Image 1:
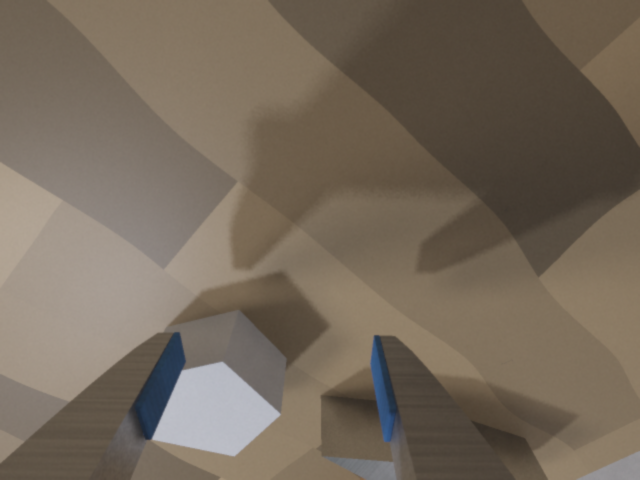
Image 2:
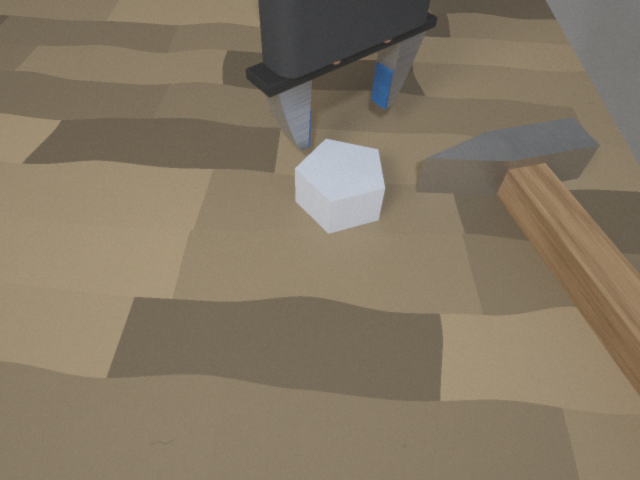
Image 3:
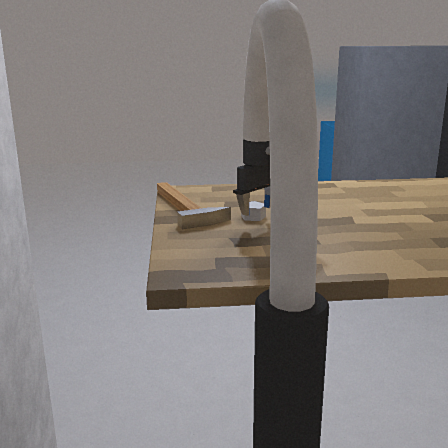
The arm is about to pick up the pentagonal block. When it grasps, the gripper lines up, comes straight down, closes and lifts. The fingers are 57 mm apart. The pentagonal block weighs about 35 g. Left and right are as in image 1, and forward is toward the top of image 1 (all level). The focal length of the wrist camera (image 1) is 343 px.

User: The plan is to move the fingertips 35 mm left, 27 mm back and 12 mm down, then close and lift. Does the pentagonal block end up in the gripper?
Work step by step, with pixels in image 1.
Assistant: Open fingertips: [111, 378] and [266, 380]
Their height above the table: 13 mm
Way in: a finger hits the pentagonal block at [262, 397].
Answer: No.
